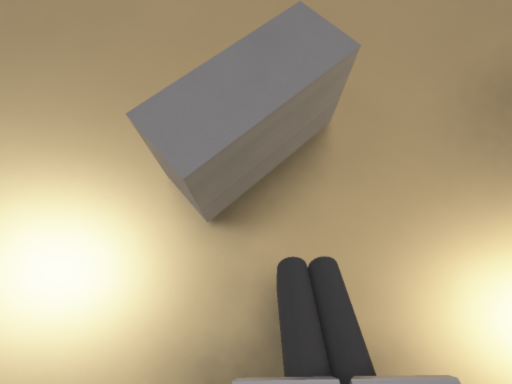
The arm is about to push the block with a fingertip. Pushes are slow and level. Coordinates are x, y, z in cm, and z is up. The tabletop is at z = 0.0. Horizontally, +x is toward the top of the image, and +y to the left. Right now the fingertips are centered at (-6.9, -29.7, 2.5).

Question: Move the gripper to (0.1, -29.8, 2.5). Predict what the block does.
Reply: It slides, and turns counterclockwise by about 25° (seen from above).

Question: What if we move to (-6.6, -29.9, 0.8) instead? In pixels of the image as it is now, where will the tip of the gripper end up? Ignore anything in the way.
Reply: (304, 269)

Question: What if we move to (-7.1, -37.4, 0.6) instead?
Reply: (504, 284)

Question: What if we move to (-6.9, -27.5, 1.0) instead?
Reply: (237, 277)

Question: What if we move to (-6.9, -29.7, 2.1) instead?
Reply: (303, 274)
